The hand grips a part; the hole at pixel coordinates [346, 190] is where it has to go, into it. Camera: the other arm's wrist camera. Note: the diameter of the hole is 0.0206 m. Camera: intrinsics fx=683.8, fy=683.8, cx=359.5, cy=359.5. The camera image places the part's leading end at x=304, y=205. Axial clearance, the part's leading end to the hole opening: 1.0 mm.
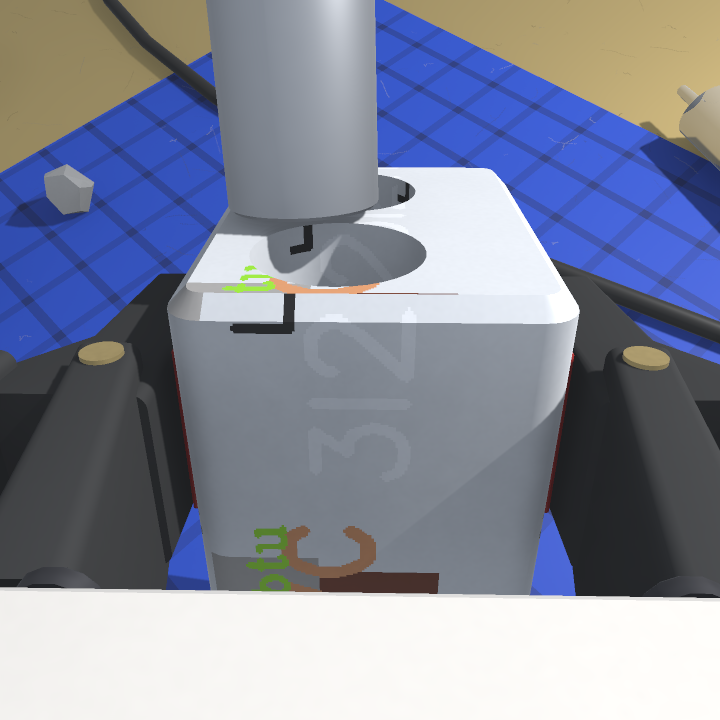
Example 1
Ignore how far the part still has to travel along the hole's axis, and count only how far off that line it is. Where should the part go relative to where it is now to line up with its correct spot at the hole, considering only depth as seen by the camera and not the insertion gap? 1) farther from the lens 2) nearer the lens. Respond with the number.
1
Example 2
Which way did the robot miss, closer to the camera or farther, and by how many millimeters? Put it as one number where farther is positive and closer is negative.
-10.4 mm
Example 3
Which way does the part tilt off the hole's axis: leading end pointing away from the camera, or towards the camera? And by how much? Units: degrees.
5 degrees towards
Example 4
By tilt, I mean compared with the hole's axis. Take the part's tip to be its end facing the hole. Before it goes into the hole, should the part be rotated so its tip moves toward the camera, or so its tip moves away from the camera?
It should be rotated so its tip moves away from the camera.
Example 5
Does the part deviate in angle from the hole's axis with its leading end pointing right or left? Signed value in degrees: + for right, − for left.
+1
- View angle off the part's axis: 78 degrees
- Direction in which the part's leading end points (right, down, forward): [0.03, 0.91, 0.42]
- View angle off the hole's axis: 74 degrees
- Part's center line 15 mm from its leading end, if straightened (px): x=299, y=86
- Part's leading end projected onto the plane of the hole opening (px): x=304, y=212
